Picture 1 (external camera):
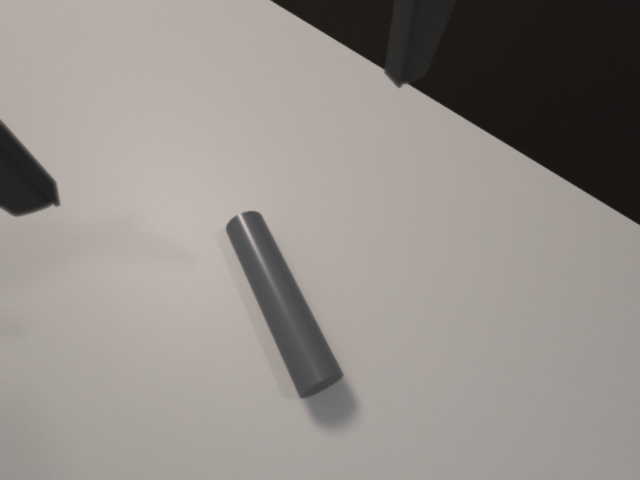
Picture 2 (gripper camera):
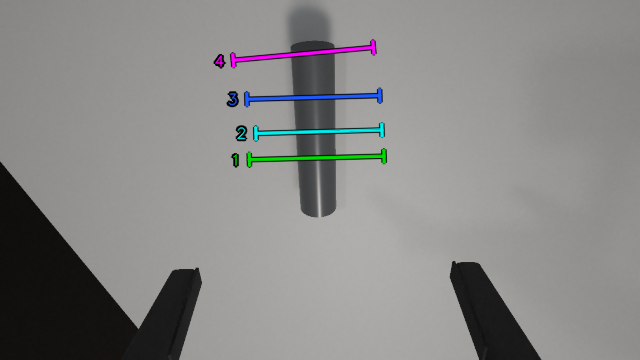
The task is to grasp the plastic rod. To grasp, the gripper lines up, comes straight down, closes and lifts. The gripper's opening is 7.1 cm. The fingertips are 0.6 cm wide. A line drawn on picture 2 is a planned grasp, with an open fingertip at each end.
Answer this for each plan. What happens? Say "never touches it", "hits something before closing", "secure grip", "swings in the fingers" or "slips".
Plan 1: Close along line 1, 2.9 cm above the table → never touches it
